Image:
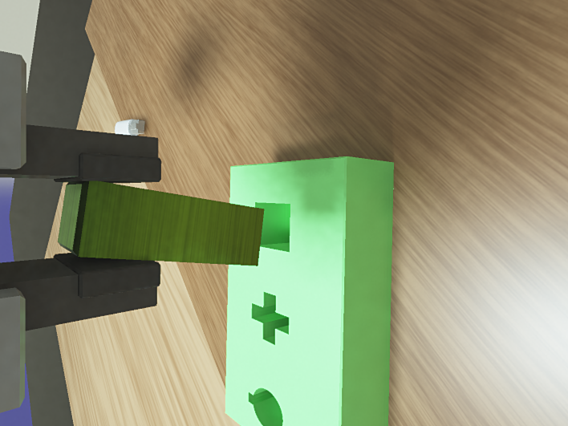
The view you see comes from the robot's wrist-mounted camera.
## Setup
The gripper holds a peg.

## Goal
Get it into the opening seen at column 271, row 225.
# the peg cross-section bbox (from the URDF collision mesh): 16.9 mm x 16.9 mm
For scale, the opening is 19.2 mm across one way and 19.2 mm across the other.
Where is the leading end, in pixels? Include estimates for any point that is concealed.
(244, 234)

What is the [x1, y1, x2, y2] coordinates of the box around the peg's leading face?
[226, 210, 263, 261]

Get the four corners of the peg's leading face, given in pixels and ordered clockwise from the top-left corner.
(231, 210), (263, 213), (258, 261), (226, 253)

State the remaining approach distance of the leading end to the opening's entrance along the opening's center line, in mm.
34.9 mm

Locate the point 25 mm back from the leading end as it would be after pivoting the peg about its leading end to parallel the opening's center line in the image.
(177, 238)

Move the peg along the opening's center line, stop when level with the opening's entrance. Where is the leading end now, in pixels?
(314, 230)

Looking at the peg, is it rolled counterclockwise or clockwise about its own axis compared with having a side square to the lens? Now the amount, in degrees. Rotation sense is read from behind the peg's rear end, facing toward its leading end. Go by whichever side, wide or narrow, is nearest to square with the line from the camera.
1.9 deg clockwise

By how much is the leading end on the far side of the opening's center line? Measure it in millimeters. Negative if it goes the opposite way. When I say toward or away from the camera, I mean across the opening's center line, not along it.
-20.4

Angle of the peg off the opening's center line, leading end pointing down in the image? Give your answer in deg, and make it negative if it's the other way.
7.1

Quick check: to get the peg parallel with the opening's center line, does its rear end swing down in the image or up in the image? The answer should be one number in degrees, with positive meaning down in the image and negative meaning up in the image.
7.1

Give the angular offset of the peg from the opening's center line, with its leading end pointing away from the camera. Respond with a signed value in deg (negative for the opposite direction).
-0.4

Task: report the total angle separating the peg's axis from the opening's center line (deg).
7.1
